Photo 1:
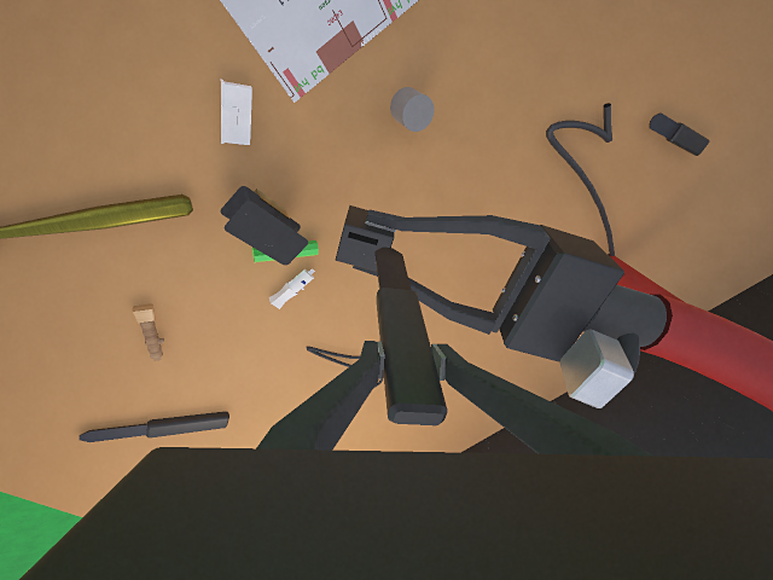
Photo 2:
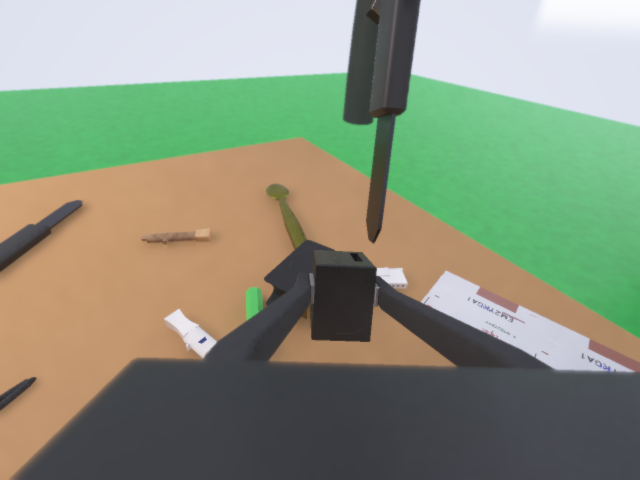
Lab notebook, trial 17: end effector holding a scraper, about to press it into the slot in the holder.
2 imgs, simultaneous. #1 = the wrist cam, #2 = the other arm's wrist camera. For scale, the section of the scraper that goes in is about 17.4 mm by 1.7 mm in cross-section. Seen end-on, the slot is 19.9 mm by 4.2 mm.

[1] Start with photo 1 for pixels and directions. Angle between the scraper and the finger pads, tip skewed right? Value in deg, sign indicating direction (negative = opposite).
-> -3
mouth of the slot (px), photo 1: [363, 238]
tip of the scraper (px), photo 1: [387, 248]
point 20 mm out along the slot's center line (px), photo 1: [360, 251]
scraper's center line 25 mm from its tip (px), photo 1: [391, 267]
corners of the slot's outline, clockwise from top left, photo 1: [349, 231], [378, 240], [376, 245], [347, 237]
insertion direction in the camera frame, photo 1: [0.02, -0.53, 0.85]
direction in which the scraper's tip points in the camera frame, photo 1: [-0.08, -0.54, 0.84]
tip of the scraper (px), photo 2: [371, 241]
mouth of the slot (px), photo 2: [356, 257]
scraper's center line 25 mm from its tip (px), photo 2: [377, 187]
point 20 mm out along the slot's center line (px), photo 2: [359, 219]
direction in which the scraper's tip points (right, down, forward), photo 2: [-0.07, 0.96, 0.26]
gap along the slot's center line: 11.3 mm
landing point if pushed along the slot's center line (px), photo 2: [369, 264]
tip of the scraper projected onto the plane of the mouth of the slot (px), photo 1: [388, 240]
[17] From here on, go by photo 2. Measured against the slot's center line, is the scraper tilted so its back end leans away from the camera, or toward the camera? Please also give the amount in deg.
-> 5° toward
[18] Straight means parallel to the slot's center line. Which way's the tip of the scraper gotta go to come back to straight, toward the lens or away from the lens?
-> Toward
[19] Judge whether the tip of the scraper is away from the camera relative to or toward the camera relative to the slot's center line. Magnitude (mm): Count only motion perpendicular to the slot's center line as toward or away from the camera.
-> 15.4 mm toward
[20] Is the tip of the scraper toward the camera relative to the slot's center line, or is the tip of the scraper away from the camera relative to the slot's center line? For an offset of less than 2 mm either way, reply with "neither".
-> toward
